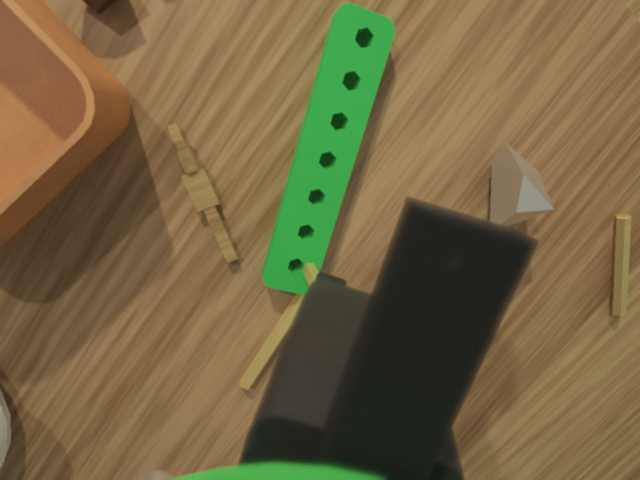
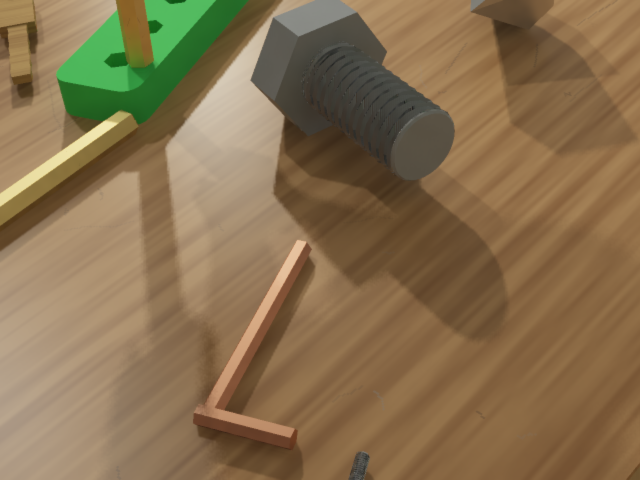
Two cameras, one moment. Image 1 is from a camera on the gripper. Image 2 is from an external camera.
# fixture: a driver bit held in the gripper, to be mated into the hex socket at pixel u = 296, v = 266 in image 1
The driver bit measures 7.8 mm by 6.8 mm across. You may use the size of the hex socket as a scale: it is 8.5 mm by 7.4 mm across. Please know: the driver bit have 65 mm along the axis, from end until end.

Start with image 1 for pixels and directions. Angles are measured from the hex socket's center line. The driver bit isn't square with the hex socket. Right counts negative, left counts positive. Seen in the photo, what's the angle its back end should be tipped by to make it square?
2°

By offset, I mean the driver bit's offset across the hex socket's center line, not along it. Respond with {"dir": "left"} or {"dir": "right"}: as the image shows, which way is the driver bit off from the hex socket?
{"dir": "right"}

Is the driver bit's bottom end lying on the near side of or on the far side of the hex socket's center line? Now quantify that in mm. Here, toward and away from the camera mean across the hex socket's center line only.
4 mm to the far side

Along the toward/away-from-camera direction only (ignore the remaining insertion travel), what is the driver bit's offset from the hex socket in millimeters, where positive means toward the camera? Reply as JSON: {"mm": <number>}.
{"mm": -4}

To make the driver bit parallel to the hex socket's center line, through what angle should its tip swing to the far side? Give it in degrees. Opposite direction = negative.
-1

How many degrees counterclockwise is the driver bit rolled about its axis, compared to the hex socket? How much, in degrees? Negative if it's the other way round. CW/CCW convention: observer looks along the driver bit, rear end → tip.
-11

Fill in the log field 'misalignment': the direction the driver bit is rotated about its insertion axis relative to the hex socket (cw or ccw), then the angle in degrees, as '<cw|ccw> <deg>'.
cw 11
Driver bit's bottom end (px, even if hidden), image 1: [309, 269]
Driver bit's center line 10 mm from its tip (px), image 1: [313, 276]
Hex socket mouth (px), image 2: [118, 59]
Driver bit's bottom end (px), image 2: [140, 62]
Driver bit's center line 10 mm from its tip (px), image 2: [135, 30]
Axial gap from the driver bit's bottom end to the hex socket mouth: 0 mm
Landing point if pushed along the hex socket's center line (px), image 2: [140, 63]
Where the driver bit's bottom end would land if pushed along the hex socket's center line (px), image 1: [309, 269]

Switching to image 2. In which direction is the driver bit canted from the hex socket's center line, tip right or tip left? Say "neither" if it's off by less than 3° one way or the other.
neither

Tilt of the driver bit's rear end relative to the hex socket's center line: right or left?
Right

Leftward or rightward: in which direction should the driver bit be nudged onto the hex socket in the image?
Leftward

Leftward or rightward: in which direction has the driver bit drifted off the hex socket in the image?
Rightward

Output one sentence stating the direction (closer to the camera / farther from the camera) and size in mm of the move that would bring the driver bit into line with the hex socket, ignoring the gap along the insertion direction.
Move it 4 mm farther from the camera.

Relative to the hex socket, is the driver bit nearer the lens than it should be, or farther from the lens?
Nearer
